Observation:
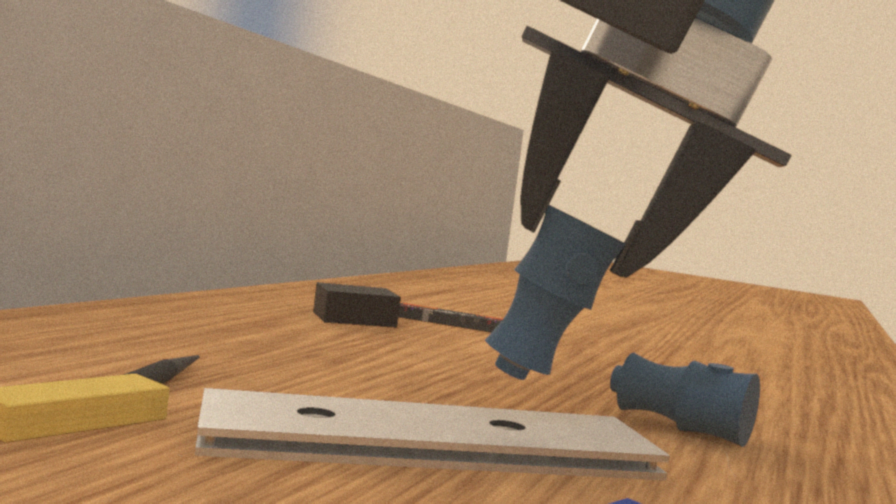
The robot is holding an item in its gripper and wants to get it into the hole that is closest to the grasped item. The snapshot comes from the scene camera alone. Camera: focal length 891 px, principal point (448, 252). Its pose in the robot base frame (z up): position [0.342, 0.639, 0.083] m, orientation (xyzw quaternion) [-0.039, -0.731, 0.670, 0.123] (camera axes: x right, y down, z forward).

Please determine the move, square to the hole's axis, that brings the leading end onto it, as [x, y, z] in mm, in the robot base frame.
[-2.2, 0.6, 0.0]

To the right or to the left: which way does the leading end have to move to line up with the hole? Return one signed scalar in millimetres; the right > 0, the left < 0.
2.3

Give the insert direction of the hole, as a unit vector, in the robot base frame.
[0.00, 0.00, -1.00]

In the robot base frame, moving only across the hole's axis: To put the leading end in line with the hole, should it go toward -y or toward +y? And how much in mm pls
+y, 0.6 mm

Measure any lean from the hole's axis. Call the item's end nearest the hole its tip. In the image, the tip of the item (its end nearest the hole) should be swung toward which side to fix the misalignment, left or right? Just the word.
right

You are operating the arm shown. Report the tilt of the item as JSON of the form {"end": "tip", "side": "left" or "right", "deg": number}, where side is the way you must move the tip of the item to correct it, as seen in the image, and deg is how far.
{"end": "tip", "side": "right", "deg": 19.5}
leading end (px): (509, 372)
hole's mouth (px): (507, 425)
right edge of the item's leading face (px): (524, 379)
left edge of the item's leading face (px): (494, 364)
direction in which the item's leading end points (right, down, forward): [-0.45, 0.89, 0.09]
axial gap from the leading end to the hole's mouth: 25.0 mm
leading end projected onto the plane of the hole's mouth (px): (502, 424)
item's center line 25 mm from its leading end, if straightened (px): (516, 319)
